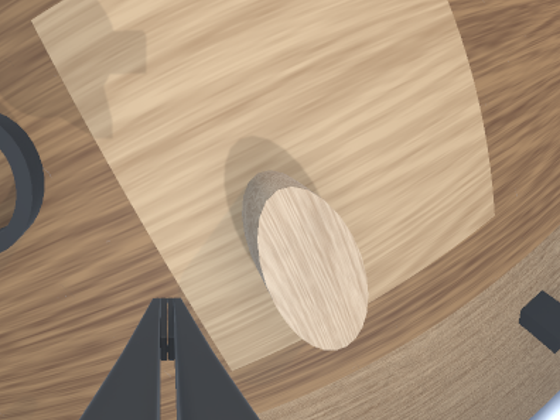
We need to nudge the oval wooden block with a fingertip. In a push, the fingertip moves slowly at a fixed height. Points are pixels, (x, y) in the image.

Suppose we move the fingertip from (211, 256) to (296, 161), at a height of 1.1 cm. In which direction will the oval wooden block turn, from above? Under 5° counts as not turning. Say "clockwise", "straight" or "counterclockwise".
clockwise
